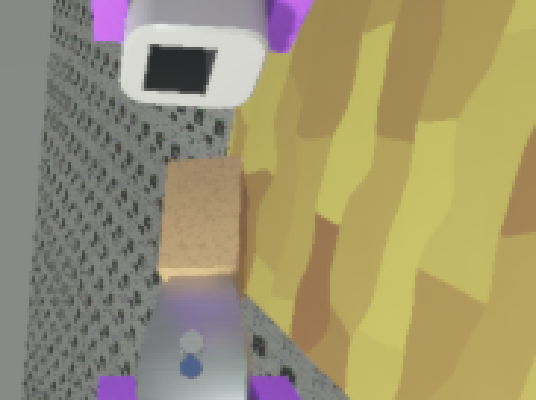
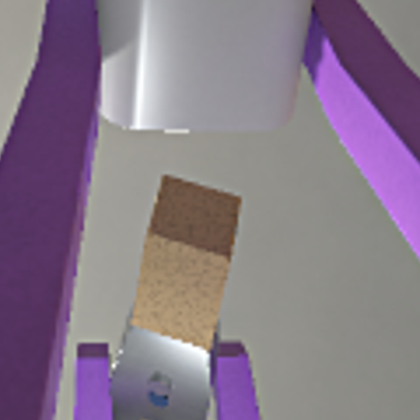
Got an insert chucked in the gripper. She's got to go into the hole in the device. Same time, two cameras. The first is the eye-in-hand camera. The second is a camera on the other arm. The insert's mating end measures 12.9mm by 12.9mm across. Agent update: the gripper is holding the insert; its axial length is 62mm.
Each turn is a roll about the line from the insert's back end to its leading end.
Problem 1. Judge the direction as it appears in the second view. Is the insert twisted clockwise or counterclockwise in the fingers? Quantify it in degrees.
clockwise, 17°
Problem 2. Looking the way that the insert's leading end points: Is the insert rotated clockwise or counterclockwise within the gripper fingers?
counterclockwise
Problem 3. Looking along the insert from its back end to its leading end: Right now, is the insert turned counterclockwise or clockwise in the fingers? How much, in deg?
counterclockwise, 17°
